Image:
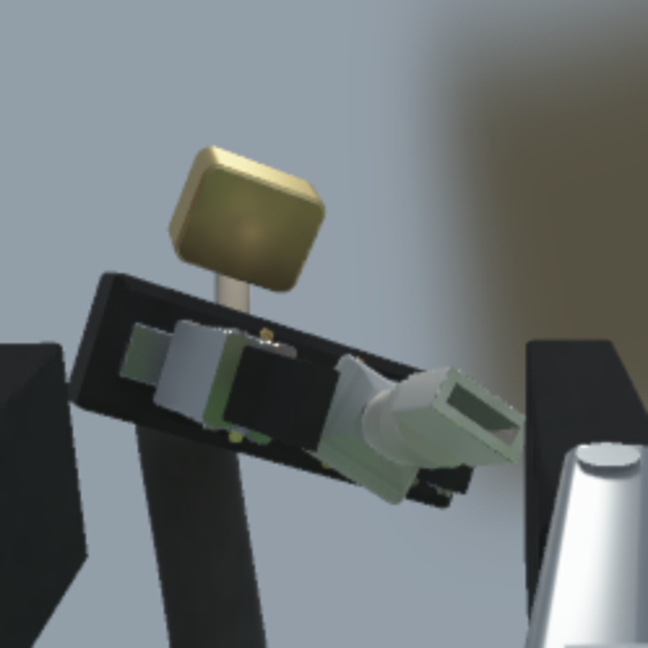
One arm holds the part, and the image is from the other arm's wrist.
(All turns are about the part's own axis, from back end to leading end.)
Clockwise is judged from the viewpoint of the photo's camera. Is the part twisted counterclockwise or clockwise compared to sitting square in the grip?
clockwise
